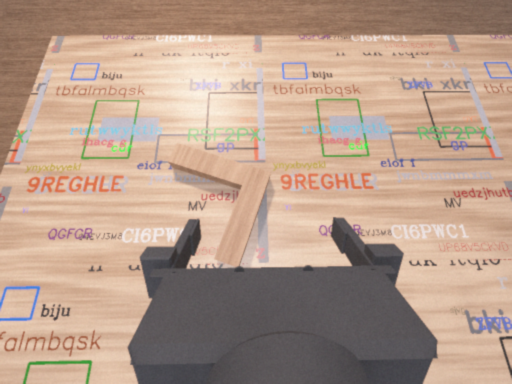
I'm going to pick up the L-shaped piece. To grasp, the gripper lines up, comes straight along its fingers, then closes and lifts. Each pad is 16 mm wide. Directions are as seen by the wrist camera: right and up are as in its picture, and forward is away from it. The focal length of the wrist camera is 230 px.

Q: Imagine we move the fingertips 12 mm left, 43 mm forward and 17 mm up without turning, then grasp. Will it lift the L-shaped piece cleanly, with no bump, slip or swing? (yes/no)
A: no

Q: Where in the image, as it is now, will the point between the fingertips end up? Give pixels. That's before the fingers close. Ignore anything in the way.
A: (251, 202)

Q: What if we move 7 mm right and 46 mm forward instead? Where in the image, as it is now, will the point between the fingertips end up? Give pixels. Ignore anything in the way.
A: (271, 219)

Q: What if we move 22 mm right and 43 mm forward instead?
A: (287, 220)

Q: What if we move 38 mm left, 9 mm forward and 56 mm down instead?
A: (217, 297)

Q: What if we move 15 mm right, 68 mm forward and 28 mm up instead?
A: (277, 190)

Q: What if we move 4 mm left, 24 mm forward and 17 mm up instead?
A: (260, 202)

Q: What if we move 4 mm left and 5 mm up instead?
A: (261, 220)

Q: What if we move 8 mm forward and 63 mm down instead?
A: (266, 306)

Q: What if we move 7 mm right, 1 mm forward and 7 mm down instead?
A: (276, 236)
